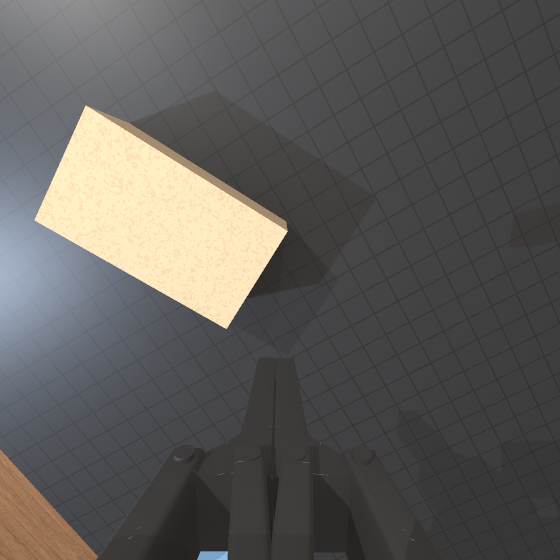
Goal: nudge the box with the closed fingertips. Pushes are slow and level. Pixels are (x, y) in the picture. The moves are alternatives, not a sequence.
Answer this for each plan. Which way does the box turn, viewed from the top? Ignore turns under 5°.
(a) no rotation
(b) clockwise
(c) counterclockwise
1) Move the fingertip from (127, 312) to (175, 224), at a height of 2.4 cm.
a
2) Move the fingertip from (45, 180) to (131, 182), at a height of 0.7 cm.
b
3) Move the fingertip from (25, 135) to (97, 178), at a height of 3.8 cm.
a
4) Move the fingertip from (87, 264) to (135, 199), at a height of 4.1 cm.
b
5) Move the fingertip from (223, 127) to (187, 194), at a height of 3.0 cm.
a
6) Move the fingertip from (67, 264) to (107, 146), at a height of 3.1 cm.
b
